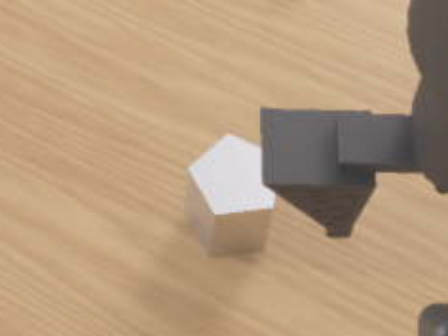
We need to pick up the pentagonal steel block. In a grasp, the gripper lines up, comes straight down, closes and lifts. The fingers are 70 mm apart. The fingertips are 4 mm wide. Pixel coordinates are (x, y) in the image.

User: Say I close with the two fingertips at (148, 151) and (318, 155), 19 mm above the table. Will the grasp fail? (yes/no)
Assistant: yes
